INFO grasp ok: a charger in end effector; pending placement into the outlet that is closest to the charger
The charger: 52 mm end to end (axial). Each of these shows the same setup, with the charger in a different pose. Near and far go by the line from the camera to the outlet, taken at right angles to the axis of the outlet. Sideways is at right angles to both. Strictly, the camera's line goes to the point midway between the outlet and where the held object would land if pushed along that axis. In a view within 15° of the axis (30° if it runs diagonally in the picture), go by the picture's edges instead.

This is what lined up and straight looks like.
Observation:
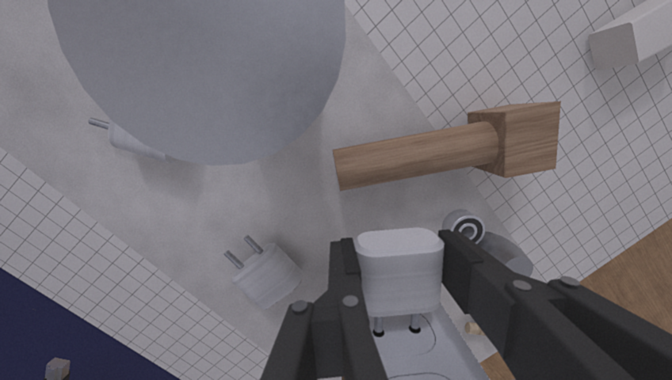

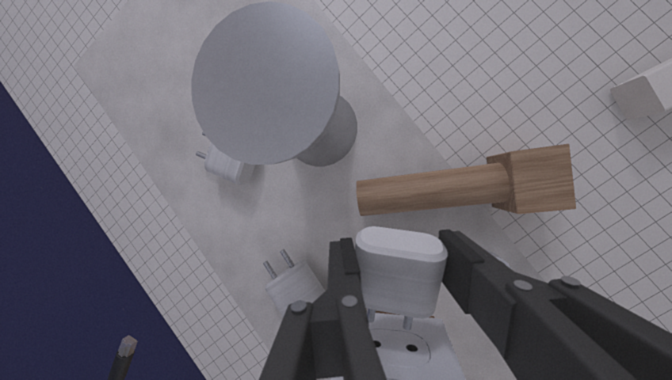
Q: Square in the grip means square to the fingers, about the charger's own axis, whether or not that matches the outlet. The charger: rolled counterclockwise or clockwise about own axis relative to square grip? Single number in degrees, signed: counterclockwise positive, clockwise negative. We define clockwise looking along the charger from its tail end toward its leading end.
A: -16

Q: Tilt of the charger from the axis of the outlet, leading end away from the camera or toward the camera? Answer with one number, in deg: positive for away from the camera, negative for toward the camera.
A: 17

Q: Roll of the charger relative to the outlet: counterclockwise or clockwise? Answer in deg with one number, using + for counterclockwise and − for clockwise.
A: -1

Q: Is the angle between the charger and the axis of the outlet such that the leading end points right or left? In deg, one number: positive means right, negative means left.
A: -6
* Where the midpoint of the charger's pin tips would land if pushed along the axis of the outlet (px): (388, 348)
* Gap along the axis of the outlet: 13.3 mm

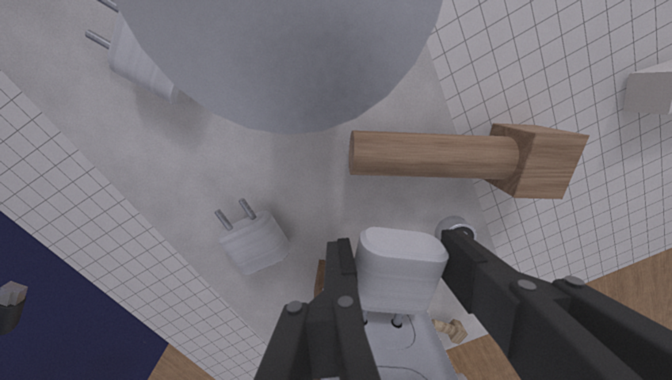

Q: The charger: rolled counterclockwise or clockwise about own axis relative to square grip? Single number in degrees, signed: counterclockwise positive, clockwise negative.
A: -1

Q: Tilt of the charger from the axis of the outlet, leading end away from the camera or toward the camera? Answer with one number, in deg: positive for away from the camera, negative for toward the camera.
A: 0

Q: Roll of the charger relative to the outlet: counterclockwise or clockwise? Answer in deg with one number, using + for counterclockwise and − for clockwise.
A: 0

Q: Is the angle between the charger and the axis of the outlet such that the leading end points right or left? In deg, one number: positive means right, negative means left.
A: 0
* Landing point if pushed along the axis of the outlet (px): (379, 321)
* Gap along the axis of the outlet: 0.2 mm

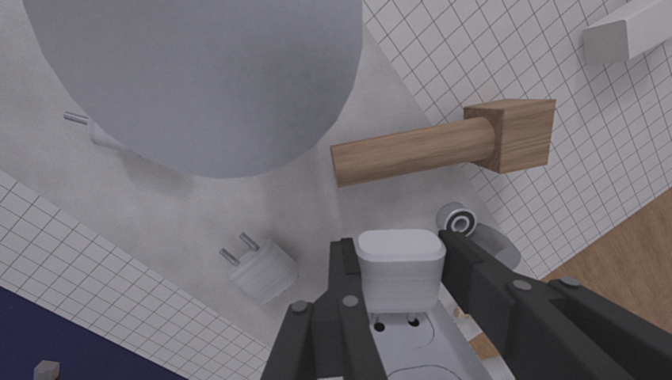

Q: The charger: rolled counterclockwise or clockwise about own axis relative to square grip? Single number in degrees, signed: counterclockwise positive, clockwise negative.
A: -4

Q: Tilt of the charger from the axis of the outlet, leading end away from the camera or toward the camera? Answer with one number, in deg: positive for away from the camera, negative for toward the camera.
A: 5

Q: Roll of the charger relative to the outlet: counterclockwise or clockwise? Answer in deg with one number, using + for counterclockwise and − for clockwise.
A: -8

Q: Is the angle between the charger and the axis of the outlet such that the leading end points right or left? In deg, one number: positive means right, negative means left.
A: -2
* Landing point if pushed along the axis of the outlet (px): (392, 322)
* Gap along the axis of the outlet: 2.3 mm

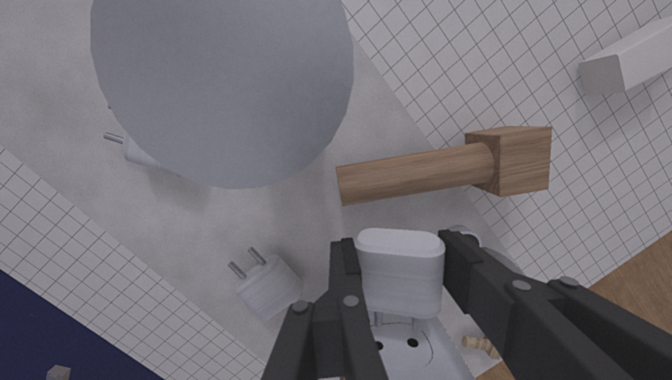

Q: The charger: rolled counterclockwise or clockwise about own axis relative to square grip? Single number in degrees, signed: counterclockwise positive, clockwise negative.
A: -20

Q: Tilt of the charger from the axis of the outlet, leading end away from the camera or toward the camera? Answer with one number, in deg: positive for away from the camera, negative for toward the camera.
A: 2

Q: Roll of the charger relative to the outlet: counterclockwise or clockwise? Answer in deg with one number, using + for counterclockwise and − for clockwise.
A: -20

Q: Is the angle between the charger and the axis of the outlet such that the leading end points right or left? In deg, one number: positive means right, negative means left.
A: 1
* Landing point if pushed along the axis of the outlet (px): (396, 347)
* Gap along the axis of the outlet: 12.2 mm

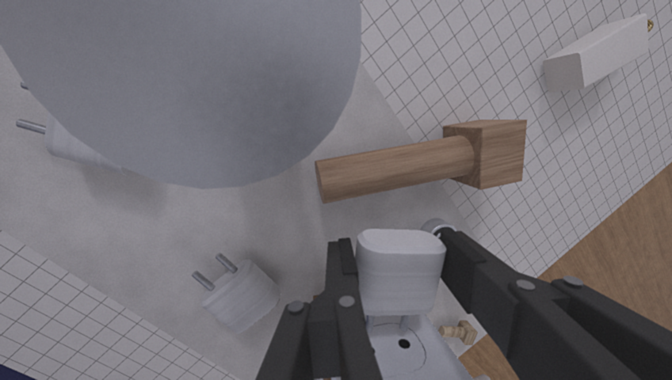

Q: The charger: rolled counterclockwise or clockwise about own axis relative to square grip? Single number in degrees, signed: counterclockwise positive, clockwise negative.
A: 5

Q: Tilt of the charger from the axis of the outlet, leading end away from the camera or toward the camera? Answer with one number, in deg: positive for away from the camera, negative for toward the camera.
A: -3

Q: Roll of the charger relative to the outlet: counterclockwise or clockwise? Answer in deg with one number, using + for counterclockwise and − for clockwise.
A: -3

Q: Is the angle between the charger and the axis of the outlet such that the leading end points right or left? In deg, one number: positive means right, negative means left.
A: -7
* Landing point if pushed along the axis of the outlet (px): (385, 342)
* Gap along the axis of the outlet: 8.1 mm

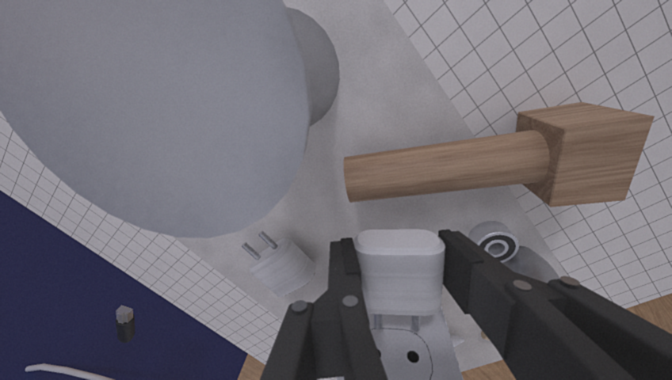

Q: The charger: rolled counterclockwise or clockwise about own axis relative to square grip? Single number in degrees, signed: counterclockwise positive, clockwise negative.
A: -10

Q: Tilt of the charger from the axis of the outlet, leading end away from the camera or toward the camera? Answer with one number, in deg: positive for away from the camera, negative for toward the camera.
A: -10

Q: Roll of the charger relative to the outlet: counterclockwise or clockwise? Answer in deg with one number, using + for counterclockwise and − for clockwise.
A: 0

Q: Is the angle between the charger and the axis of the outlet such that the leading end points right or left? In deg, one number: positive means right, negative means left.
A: 2
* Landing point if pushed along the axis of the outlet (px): (395, 342)
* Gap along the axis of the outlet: 12.1 mm

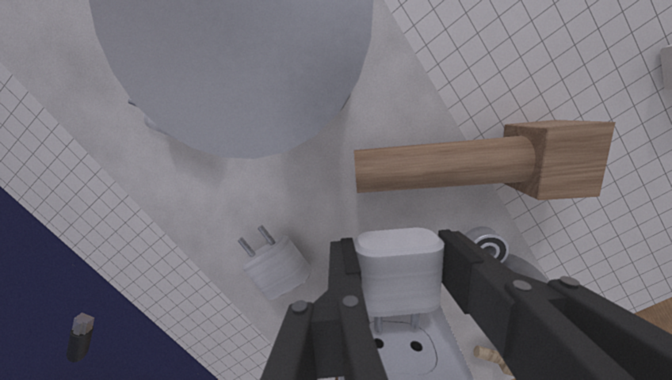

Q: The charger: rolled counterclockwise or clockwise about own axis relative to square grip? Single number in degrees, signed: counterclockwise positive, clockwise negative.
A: 0

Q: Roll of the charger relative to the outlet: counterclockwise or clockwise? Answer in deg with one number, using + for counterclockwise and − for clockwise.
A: 7

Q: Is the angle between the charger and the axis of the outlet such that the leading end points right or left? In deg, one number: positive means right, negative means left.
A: 5
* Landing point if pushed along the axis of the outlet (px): (395, 334)
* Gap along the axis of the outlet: 4.4 mm
